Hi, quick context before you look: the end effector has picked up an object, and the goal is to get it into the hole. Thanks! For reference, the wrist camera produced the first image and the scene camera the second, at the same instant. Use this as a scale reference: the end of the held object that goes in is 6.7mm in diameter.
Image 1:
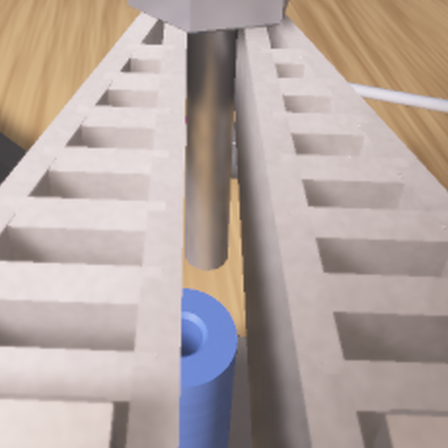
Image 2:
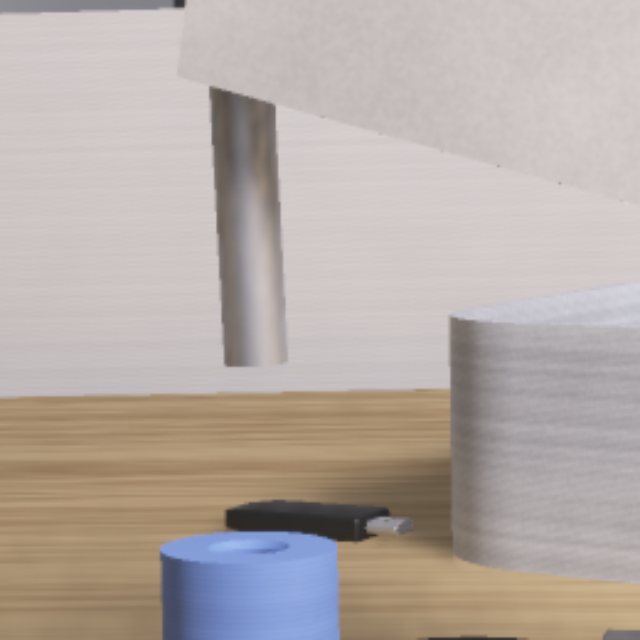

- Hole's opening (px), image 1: [182, 333]
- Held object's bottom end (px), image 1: [206, 253]
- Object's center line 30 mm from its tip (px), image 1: [210, 84]
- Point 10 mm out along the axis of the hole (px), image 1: [183, 290]
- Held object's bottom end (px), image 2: [256, 363]
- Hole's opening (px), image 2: [248, 546]
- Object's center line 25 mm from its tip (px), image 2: [243, 123]
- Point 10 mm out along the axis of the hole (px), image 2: [246, 452]
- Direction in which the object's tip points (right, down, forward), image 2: [0.06, 0.99, 0.13]
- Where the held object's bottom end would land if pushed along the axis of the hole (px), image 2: [260, 541]
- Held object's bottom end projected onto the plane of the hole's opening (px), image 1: [201, 338]

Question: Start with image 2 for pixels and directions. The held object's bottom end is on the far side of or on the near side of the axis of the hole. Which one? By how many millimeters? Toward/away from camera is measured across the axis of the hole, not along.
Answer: Far side, 3.1 mm

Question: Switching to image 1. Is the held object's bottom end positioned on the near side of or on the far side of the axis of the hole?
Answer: Near side
